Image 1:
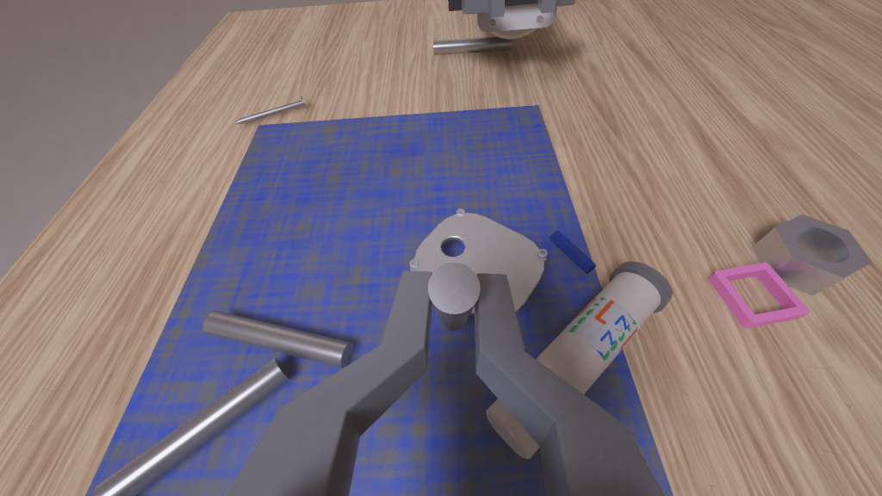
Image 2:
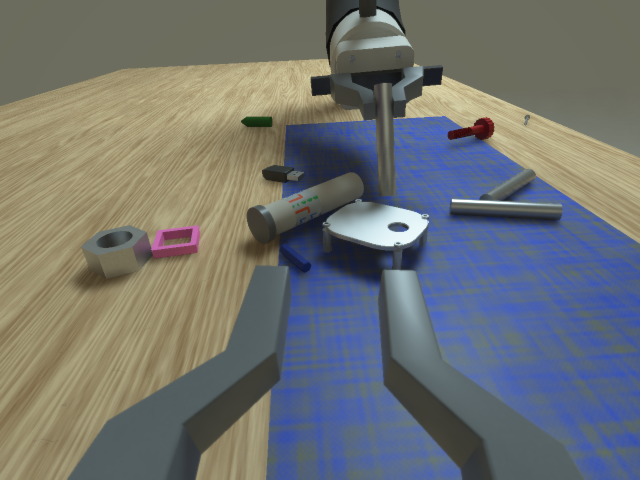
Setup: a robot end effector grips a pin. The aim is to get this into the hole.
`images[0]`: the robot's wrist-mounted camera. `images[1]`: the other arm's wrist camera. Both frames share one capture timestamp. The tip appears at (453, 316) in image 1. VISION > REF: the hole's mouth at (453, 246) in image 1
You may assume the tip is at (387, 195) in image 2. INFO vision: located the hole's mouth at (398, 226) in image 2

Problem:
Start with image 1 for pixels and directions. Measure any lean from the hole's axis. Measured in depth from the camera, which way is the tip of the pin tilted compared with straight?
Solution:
Away from the camera
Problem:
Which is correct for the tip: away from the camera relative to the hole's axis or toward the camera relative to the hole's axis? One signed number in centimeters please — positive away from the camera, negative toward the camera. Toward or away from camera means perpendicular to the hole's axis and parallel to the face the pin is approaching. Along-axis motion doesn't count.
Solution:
-3.96
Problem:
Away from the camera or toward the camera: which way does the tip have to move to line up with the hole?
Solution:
away
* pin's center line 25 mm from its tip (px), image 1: (453, 310)
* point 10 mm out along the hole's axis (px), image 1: (452, 233)
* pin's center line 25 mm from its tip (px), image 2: (386, 158)
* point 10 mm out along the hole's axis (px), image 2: (399, 211)
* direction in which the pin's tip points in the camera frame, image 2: [0.08, 0.98, 0.18]
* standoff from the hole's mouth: 0.35 cm
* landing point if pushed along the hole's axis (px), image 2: (387, 200)
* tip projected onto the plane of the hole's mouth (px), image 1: (453, 320)
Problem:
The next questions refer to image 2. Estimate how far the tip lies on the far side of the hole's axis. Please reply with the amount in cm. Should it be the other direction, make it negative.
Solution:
3.89
